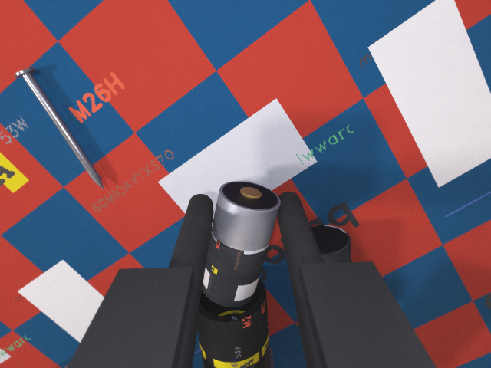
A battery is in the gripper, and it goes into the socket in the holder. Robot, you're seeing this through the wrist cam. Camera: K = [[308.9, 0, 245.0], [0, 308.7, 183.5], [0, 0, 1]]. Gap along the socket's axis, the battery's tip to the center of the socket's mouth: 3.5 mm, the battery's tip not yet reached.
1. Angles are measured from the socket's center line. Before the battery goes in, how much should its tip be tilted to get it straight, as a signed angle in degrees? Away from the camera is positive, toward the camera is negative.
-5°
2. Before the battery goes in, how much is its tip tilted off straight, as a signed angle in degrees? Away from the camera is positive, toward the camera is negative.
+5°
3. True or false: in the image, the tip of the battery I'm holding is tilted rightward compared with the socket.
False
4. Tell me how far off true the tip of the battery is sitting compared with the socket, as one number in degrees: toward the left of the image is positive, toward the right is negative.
15°
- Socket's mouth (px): [229, 293]
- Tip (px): [228, 286]
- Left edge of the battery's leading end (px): [200, 284]
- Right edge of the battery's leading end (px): [254, 288]
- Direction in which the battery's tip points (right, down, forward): [-0.21, 0.89, 0.40]
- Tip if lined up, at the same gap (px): [228, 287]
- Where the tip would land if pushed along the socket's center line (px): [228, 292]
